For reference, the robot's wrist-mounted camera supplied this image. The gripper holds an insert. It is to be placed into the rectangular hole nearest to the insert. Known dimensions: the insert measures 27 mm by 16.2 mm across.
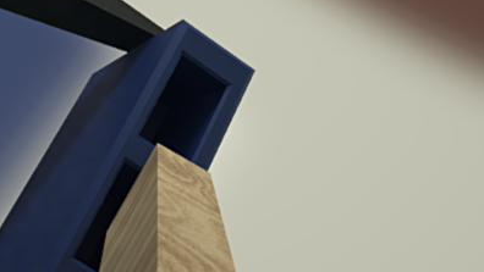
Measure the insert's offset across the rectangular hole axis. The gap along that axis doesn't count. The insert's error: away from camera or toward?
Away from the camera.

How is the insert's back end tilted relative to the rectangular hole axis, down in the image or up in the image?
Down

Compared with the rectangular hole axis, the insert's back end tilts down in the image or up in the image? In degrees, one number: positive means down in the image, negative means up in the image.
+19

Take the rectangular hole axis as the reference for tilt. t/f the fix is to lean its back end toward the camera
false

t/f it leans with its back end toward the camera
true

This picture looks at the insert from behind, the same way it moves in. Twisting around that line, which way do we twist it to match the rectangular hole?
Clockwise.

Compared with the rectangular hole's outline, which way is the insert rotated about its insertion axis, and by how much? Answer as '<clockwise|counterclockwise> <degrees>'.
counterclockwise 4
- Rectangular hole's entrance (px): (127, 224)
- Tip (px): (158, 202)
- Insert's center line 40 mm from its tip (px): (159, 264)
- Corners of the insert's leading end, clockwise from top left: (157, 143), (210, 173), (160, 261), (107, 231)
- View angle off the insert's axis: 18 degrees
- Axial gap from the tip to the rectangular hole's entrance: 8.2 mm
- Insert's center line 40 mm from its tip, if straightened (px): (230, 196)
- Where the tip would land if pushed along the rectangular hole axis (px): (147, 203)
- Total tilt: 30 degrees
